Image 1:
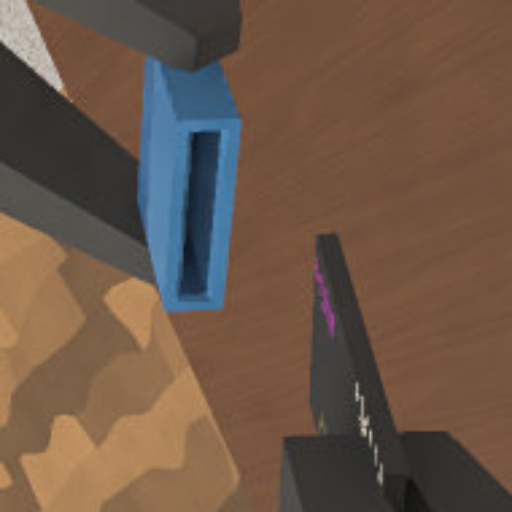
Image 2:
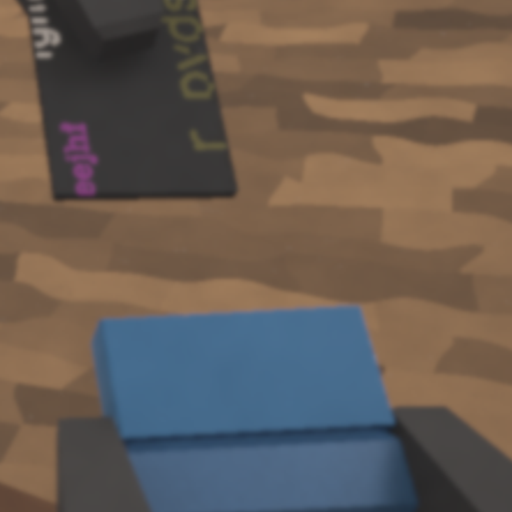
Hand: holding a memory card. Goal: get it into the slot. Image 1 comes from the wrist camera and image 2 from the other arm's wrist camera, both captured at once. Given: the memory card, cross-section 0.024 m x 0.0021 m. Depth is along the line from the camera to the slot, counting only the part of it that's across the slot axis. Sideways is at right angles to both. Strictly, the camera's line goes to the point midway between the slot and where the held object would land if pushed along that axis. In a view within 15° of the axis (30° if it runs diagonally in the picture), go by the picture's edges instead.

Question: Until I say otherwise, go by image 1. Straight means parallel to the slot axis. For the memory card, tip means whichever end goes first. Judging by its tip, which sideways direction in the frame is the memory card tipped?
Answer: Right

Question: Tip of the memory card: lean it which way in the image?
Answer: Left

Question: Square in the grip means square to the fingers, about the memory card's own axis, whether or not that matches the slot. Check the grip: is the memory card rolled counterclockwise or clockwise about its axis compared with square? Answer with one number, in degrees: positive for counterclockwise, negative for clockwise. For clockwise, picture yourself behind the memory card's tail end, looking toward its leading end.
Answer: 4

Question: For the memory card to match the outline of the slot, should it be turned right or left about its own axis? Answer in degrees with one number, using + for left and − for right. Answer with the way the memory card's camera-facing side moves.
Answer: -4

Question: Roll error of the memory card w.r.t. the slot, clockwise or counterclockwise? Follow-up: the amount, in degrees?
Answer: 4 deg counterclockwise

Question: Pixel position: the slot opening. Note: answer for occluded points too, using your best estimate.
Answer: [200, 219]

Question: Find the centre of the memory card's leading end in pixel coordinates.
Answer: [322, 319]

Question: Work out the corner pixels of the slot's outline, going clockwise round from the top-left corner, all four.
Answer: [193, 134], [222, 133], [207, 297], [180, 298]

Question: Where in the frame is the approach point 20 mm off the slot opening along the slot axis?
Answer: [234, 332]

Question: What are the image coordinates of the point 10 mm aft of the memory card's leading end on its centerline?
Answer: [340, 386]

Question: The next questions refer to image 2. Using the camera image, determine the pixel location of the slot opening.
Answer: [222, 325]

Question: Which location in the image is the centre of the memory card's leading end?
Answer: [145, 197]

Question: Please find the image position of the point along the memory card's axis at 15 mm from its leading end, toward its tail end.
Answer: [128, 97]

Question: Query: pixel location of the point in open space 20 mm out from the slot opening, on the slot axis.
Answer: [187, 175]

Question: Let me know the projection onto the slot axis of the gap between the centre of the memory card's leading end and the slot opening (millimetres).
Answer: 22.0

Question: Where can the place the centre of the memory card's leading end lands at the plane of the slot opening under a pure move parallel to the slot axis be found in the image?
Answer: [178, 355]

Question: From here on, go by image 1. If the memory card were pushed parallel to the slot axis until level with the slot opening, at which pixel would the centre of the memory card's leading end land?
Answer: [275, 194]
